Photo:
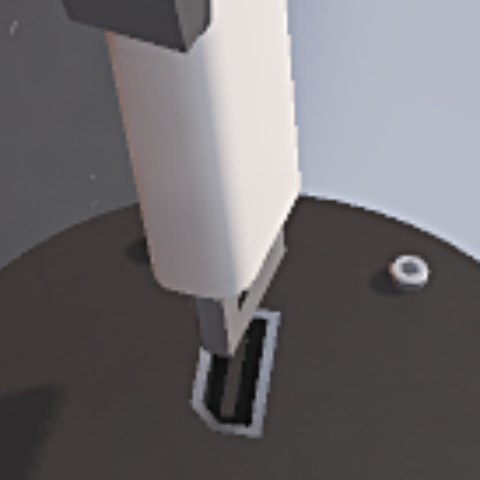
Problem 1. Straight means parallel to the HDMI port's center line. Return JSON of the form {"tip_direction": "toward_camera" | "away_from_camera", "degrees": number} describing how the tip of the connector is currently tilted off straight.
{"tip_direction": "away_from_camera", "degrees": 2}
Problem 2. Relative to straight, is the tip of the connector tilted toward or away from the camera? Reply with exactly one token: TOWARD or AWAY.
AWAY
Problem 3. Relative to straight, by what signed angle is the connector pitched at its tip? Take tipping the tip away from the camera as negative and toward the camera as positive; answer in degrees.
-2°
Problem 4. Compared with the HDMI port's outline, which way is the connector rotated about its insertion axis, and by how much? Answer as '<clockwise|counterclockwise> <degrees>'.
clockwise 15
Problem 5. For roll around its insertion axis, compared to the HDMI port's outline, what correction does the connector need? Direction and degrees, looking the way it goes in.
Counterclockwise 15°
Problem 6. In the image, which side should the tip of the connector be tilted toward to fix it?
Left
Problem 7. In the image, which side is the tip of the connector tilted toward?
Right
